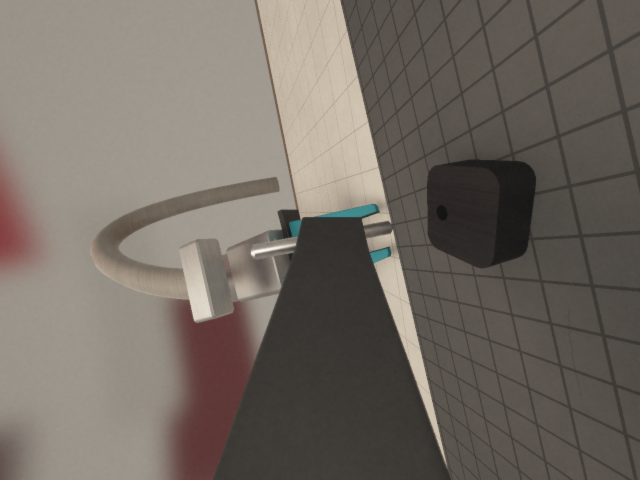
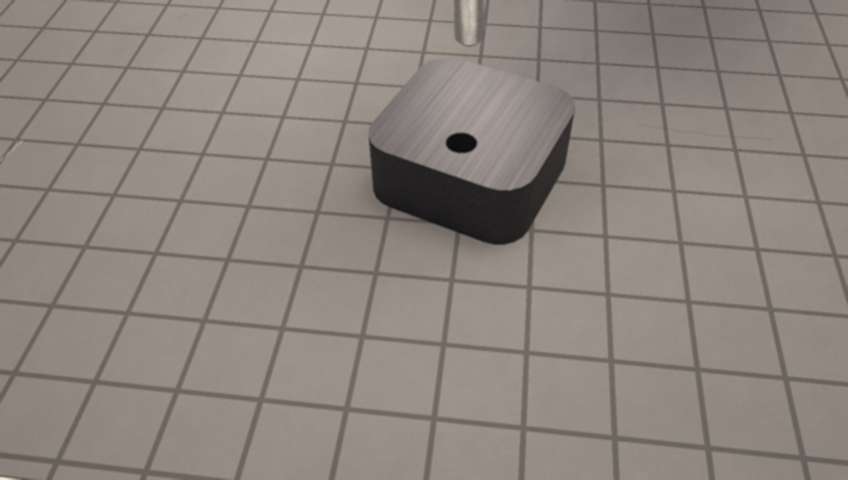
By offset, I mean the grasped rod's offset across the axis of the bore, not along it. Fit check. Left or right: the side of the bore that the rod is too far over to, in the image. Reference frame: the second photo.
Right

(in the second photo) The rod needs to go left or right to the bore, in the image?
Left
